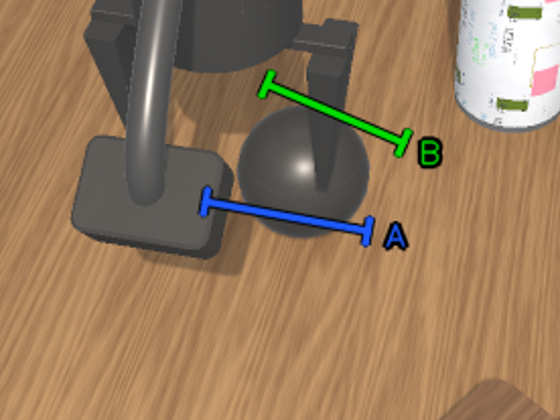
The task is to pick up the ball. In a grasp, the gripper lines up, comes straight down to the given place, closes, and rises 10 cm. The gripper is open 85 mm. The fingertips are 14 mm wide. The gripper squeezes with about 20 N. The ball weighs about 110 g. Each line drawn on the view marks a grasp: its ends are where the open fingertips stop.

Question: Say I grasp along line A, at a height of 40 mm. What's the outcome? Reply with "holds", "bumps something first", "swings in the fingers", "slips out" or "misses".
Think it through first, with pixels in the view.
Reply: Open fingertips: (205, 201) and (367, 231)
Way in: clear.
The fingers overlap it by 15 mm from their tips.
They meet a corner or a slope.
That's too steep for friction to hold.
Answer: slips out
